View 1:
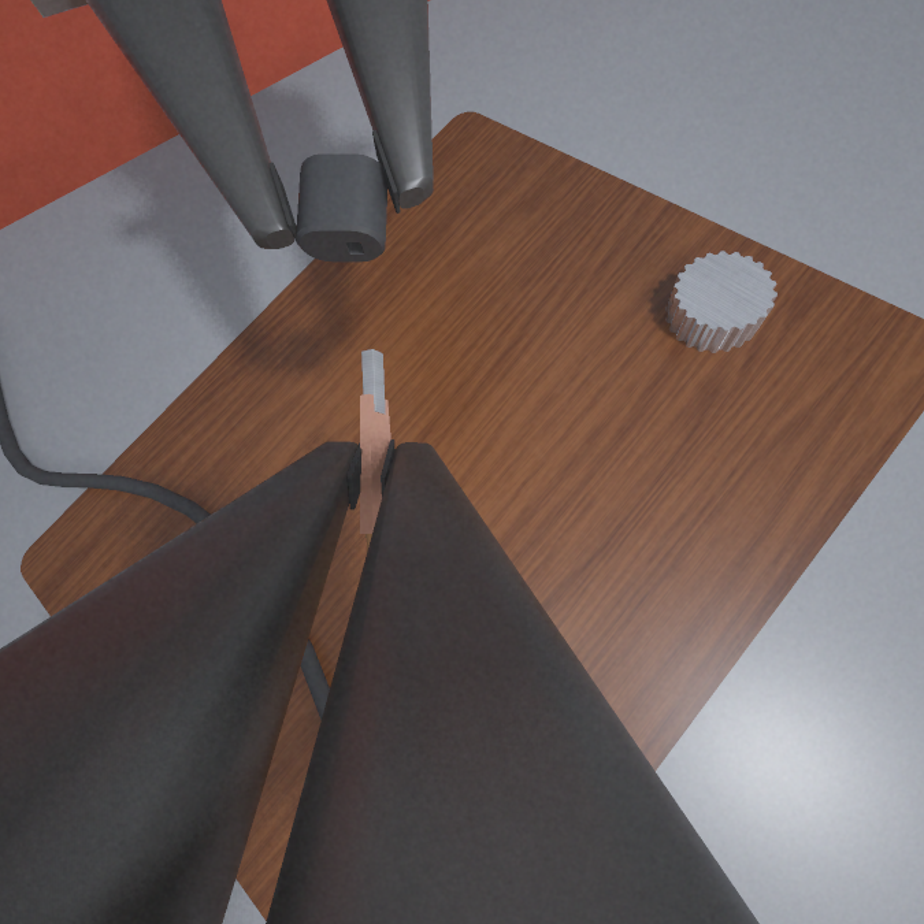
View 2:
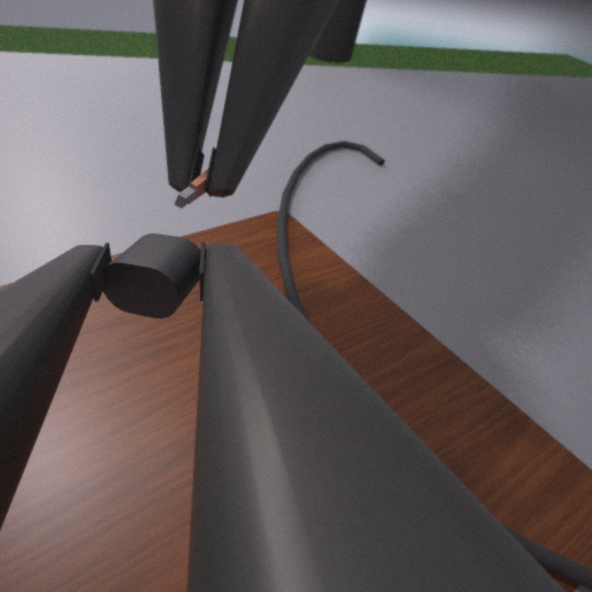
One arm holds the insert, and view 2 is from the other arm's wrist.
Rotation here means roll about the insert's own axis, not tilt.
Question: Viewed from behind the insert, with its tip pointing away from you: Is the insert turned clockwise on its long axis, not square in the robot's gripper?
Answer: no
